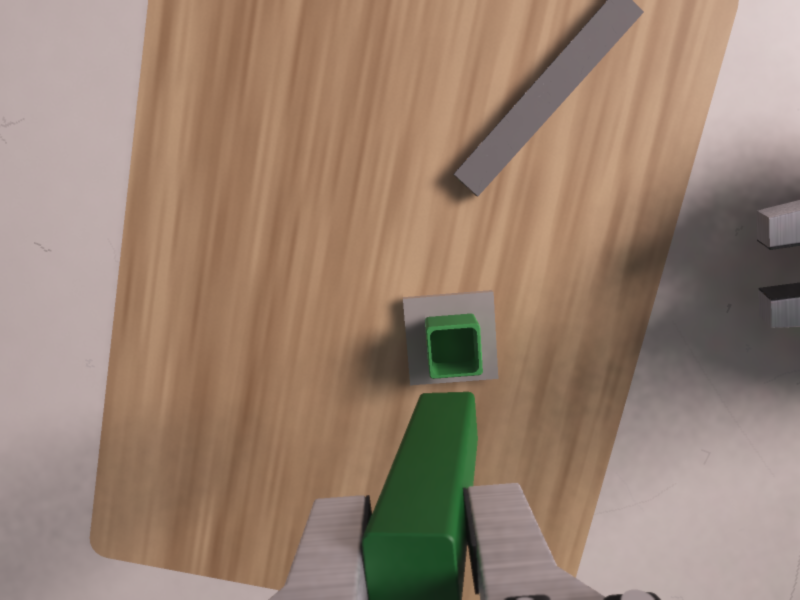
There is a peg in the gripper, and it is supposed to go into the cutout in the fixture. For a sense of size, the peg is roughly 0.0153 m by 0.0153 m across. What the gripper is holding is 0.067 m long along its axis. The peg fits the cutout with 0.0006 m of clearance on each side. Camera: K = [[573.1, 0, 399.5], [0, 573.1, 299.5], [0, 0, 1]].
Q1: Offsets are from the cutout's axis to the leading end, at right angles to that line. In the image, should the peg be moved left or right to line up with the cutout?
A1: Right

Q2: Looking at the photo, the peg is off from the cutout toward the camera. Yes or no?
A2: No

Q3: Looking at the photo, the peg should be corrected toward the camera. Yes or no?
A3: Yes

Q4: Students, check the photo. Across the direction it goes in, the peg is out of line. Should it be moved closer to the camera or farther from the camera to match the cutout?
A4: Closer

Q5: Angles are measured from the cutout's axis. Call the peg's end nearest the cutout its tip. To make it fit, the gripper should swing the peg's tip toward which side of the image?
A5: Left

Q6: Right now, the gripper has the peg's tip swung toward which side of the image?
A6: Right

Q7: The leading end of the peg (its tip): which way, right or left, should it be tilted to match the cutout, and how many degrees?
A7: Left, 9°
